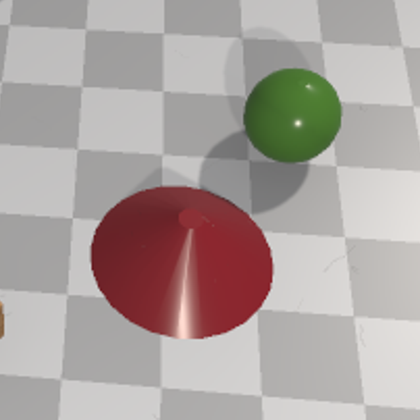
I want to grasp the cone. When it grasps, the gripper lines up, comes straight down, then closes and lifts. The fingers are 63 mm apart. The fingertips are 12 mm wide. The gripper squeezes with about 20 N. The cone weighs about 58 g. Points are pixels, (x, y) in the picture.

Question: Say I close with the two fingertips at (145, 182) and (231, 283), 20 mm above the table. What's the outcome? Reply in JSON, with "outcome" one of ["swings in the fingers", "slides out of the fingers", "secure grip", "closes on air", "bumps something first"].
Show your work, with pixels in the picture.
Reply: Way in: clear.
The fingers overlap it by 12 mm from their tips.
They meet a corner or a slope.
That's too steep for friction to hold.
Answer: {"outcome": "slides out of the fingers"}
